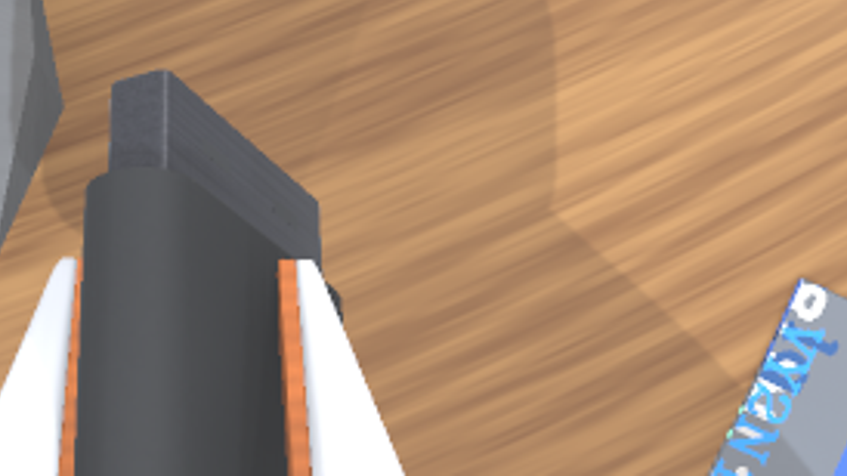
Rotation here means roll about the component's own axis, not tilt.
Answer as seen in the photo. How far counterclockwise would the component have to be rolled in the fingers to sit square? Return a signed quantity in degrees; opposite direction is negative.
-29

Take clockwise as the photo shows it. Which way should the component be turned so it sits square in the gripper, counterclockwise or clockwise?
clockwise

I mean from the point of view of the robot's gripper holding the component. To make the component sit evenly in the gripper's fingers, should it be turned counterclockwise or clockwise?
clockwise

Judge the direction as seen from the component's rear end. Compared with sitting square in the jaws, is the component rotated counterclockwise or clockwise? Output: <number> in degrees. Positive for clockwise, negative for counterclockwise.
-29
